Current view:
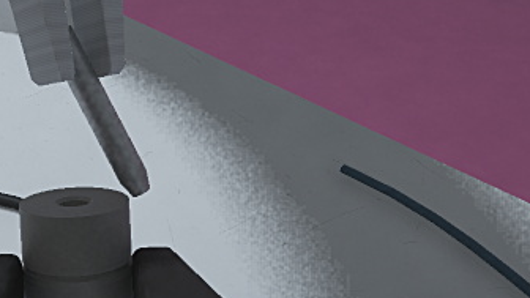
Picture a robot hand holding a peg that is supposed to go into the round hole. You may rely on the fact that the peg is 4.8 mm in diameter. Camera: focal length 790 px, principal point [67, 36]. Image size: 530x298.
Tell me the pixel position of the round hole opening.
[73, 201]

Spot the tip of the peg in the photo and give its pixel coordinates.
[141, 192]

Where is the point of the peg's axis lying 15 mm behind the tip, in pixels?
[98, 109]

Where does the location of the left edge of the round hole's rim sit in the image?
[58, 201]

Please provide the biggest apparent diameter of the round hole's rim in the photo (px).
31 px

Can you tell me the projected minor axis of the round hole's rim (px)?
8 px

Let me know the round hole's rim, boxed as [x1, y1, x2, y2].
[58, 197, 89, 205]

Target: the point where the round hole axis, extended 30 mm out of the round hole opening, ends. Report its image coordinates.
[63, 15]

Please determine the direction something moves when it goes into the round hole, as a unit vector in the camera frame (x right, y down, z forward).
[0.06, 1.00, 0.06]

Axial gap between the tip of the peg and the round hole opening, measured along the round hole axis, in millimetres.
0.8 mm

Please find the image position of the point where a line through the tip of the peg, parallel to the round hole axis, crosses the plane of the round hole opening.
[141, 197]

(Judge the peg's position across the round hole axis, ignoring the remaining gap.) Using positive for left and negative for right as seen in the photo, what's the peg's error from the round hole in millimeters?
-10.9 mm

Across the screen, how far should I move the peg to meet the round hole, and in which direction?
10.9 mm to the left

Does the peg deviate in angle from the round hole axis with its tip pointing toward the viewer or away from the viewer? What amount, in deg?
toward, 2°

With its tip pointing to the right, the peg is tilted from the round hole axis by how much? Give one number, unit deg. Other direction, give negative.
25
